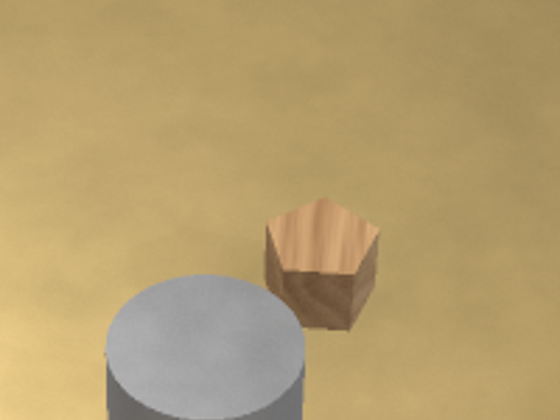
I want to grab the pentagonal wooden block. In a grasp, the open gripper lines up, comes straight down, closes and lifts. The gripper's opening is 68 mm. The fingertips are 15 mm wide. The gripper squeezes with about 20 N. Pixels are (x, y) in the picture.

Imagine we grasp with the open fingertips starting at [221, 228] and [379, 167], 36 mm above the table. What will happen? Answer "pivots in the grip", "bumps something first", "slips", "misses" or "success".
misses
